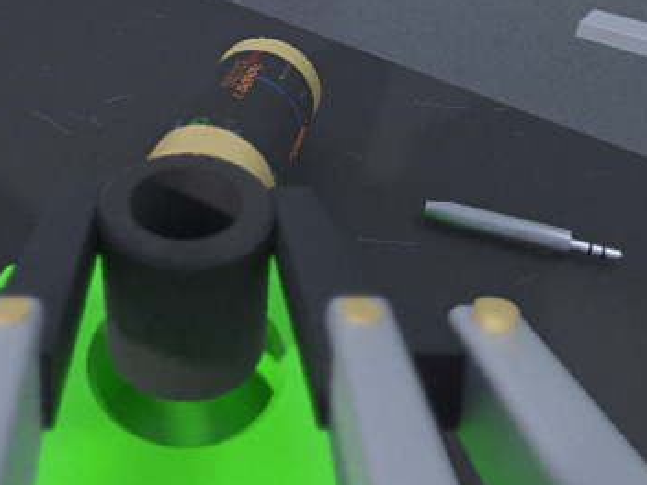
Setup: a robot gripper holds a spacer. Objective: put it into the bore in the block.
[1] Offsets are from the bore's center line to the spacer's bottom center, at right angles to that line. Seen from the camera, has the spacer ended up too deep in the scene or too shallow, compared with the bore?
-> Too deep
